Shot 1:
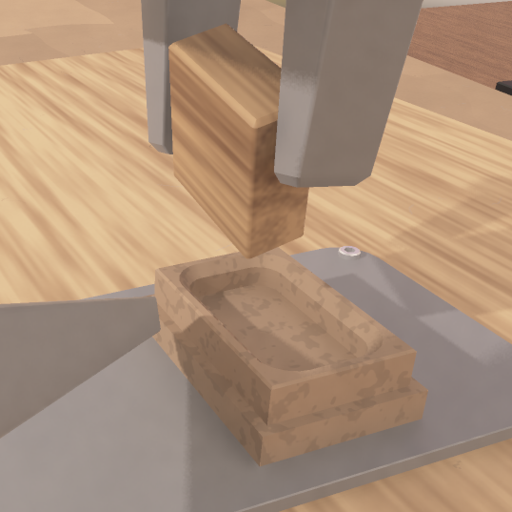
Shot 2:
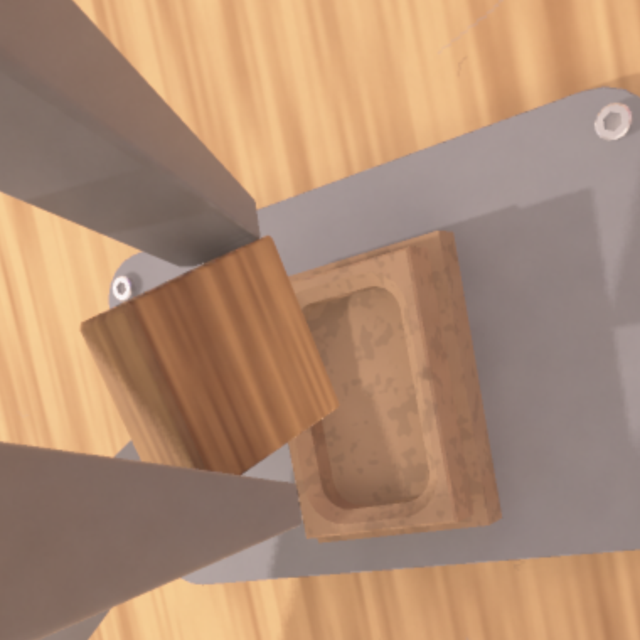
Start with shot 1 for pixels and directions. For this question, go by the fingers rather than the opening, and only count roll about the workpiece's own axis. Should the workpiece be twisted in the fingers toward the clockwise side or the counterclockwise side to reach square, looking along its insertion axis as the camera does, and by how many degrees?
the counterclockwise side, 5 degrees
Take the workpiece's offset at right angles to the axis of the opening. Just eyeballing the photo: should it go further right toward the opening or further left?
It should go further right.
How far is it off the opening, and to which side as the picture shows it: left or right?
8.0 mm to the left
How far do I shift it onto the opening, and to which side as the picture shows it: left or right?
8.0 mm to the right
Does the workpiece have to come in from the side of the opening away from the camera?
Yes
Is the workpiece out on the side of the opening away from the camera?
Yes
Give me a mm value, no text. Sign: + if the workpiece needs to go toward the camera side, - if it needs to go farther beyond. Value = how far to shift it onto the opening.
9.3
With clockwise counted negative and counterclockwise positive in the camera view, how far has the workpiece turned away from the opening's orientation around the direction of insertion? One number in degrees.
+3°
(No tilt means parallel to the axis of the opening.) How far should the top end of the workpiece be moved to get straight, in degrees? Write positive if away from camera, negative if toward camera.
+20°
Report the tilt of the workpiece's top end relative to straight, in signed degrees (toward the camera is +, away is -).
+20°
